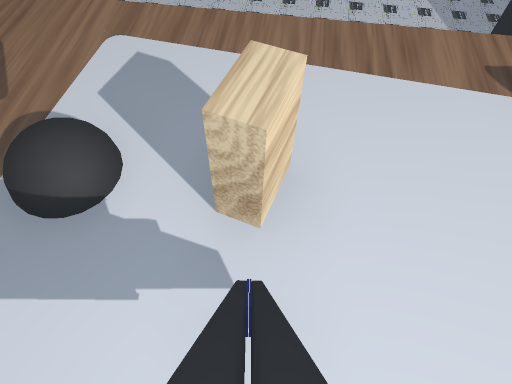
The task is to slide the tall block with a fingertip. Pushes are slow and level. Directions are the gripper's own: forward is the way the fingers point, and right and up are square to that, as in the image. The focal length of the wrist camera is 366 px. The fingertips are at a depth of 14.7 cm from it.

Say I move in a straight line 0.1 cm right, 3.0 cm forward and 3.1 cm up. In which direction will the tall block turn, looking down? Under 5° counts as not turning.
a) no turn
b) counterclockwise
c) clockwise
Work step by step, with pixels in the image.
The push goes from (248, 292) to (252, 201).
In the image, it goes mostly up.
The center of mass is at (256, 143). Projected to the push's height, it's at (255, 171).
The push's line passes through the center of mass.
Pushing up, through the center of mass, slides it with almost no turn.
Answer: a
